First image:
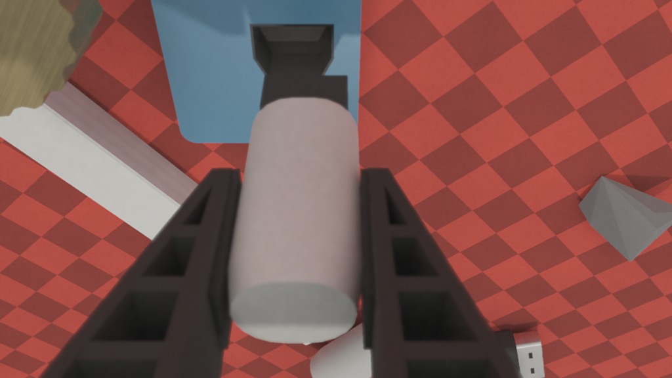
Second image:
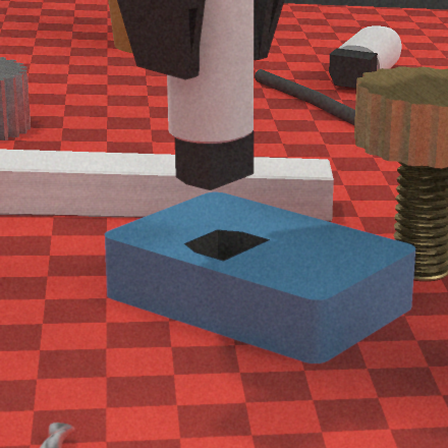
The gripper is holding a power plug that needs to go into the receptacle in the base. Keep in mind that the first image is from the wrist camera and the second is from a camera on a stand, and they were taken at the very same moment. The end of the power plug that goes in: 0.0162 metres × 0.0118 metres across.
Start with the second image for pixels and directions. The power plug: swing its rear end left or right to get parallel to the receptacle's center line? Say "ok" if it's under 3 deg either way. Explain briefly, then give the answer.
Tip at (212, 177)
30 mm back along its center line: (210, 46)
If it were straight, that would be at (211, 47)
The difference has a component of 1.6 px left
At about 4.63 px/mm, that's 1.6 / 4.63 = 0.3 mm
Its rear end leans asin(0.3 / 30) = 1° that way, so its tip points right
So: ok

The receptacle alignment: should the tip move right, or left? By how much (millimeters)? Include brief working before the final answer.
Tip at (212, 177), receptacle at (223, 243)
Gap along the axis ≈ 17.2 mm
Pushed straight in, it lands at (212, 247)
Its miss has a component of 11.7 px left
Scale that way ≈ 4.3 px/mm
Offset = 11.7 / 4.3 = 2.7 mm
So: right, 2.7 mm

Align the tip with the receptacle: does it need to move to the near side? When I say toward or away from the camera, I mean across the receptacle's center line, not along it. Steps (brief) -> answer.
The second image: tip at (212, 177), receptacle at (223, 243)
The first image: tip at (307, 99), receptacle at (293, 52)
Let g be the gap along the axis, d the offset away from the second image's camera, and s the offset to the right in the second image
s ≈ -2.7 mm
In the second image it looks 15.1 mm out along the axis: 0.93 g + 0.36 d = 15.1
In the first image it looks 3.7 mm across the axis (right is positive): -0.7 d - 0.72 s = 3.7
Solving: g = 17.2 mm, d = -2.5 mm
So: no

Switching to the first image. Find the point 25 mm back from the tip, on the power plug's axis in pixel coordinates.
(301, 184)

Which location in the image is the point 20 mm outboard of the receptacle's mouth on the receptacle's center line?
(288, 104)

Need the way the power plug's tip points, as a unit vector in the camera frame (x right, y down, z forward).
[0.00, -0.69, 0.72]

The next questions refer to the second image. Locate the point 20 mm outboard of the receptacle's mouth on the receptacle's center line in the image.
(224, 162)

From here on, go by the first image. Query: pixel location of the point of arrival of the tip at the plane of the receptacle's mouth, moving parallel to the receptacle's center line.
(309, 55)

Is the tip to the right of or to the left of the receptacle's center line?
right

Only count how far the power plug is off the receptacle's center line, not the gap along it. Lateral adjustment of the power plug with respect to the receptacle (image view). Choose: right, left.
Left
